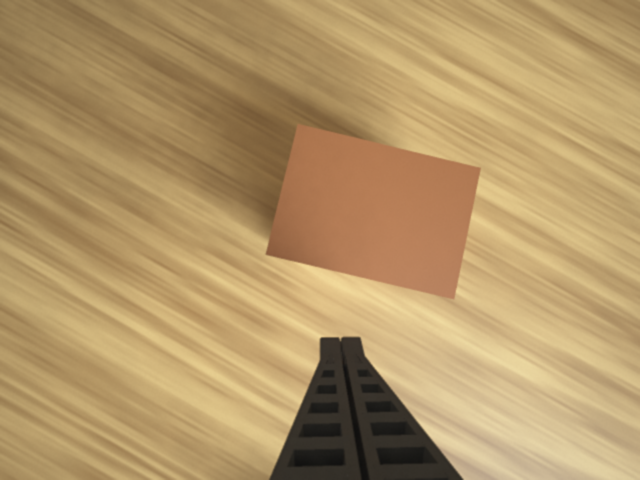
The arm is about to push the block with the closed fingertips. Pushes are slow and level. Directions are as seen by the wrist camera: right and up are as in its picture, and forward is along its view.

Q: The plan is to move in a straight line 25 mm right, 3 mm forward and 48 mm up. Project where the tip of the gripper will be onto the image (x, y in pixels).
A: (401, 227)

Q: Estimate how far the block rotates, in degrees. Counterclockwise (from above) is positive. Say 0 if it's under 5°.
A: 28

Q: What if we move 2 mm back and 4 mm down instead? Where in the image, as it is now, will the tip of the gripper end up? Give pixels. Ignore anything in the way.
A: (340, 360)

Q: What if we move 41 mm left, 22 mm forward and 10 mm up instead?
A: (250, 308)
